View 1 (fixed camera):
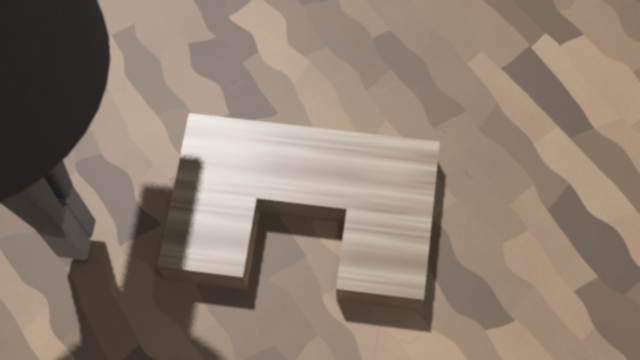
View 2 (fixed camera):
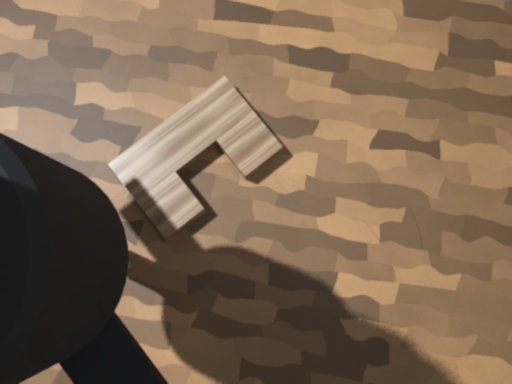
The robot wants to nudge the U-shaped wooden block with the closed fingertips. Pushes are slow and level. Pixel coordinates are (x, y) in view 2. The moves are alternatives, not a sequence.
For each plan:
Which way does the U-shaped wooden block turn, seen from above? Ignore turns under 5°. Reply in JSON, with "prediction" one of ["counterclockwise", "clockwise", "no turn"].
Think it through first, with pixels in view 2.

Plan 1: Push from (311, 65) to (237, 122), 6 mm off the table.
Center of mass: (194, 154)
Looking along the push, its line passes 1 mm left of the center of mass.
That leaves almost no lever to turn it.
Answer: {"prediction": "no turn"}

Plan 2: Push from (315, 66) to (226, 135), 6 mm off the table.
Center of mass: (194, 154)
Looking along the push, its line passes 3 mm left of the center of mass.
That leaves almost no lever to turn it.
Answer: {"prediction": "no turn"}

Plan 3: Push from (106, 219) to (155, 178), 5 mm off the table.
Center of mass: (194, 154)
Looking along the push, its line passes 3 mm left of the center of mass.
That leaves almost no lever to turn it.
Answer: {"prediction": "no turn"}
